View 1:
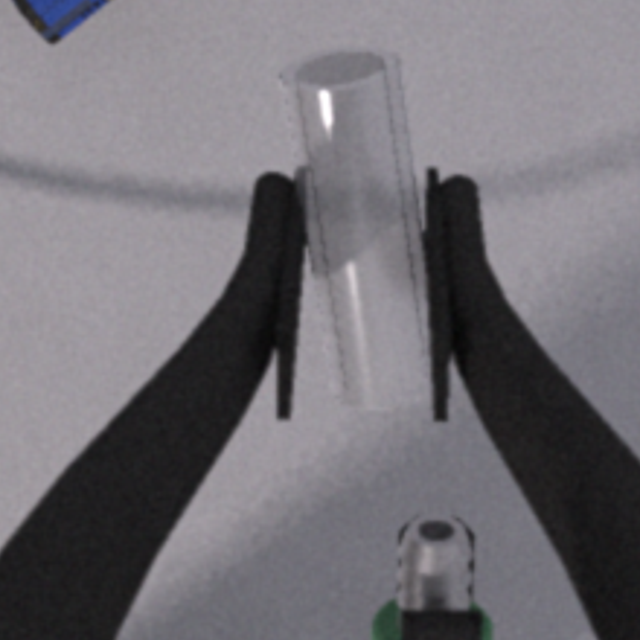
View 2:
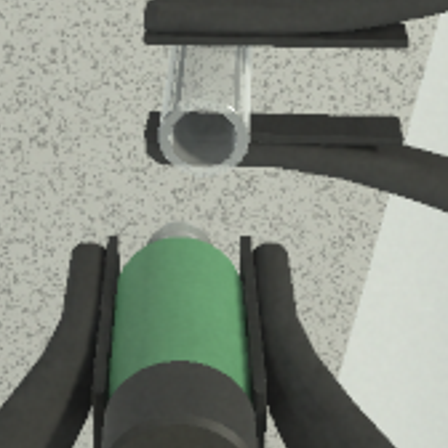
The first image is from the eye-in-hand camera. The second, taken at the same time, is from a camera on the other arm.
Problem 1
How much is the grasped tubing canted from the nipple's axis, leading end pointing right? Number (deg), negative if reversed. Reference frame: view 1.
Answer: 8

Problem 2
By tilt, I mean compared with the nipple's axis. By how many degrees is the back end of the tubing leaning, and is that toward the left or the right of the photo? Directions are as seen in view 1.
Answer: 8°, toward the left.

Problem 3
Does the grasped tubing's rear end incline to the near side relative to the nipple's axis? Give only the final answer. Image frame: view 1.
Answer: Yes

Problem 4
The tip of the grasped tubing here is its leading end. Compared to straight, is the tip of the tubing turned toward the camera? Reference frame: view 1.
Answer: No

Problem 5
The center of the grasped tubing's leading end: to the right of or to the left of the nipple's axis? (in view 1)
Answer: Left

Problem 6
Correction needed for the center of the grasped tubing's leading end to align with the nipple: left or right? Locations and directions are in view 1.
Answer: Right

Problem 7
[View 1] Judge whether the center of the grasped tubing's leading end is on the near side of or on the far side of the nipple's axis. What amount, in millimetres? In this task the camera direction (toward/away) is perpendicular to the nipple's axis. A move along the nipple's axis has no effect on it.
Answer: 3.3 mm to the near side

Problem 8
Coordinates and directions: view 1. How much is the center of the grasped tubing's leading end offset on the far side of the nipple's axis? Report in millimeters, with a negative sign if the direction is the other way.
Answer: -3.3
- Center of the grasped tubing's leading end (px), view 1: (386, 381)
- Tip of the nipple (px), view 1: (436, 530)
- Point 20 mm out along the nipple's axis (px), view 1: (442, 370)
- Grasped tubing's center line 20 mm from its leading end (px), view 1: (361, 211)
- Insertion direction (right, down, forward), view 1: [-0.02, 0.94, 0.35]
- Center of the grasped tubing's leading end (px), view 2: (203, 138)
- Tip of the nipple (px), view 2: (179, 245)
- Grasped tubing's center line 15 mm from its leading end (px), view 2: (208, 85)
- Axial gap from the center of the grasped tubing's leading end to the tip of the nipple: 20.3 mm
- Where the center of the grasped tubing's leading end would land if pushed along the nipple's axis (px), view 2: (206, 199)
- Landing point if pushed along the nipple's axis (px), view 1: (382, 545)

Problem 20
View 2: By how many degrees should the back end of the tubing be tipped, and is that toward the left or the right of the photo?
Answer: 3°, toward the left.

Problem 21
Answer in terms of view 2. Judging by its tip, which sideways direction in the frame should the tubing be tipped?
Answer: Right
